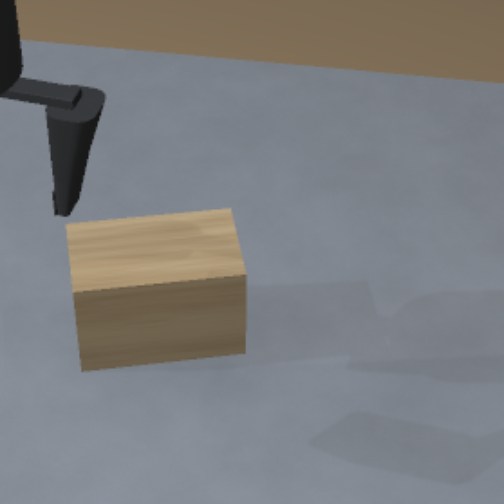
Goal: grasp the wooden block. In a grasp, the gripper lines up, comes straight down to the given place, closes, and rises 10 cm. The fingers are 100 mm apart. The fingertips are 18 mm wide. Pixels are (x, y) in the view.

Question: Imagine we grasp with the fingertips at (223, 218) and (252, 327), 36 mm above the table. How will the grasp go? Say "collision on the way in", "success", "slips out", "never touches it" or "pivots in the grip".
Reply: success
